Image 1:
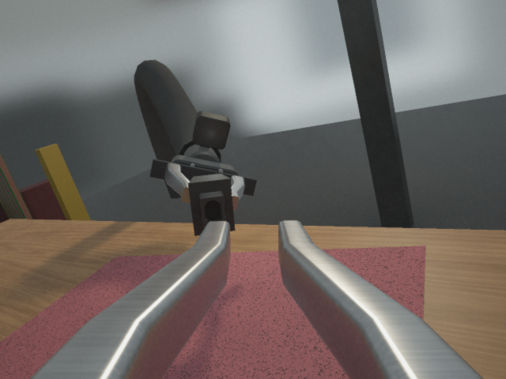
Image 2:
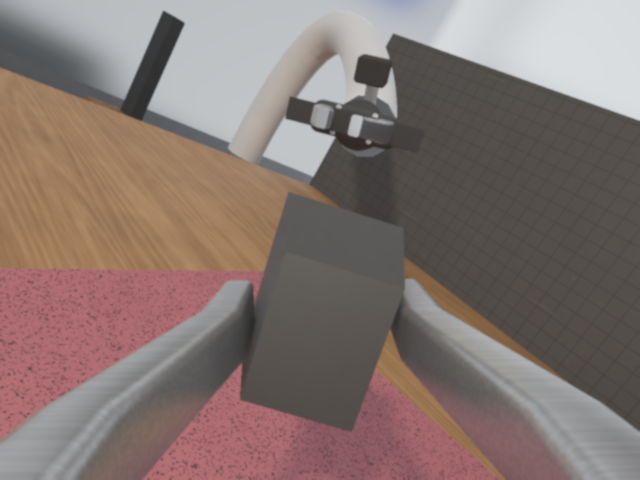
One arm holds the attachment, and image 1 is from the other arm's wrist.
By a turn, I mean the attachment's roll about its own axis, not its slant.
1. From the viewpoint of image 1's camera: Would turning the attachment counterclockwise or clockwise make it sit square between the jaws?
Clockwise

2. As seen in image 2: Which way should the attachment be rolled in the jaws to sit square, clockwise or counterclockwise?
Counterclockwise
